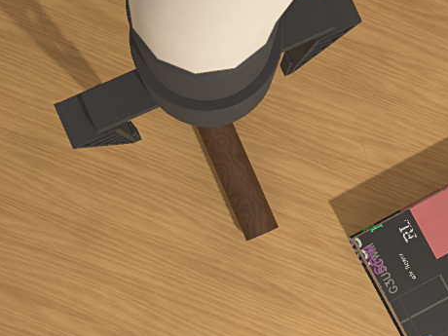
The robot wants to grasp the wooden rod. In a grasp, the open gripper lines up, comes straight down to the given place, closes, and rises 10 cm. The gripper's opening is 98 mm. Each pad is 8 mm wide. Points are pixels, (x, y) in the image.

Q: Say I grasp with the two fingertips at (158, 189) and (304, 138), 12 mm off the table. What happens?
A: It's held firmly, and lifts cleanly.
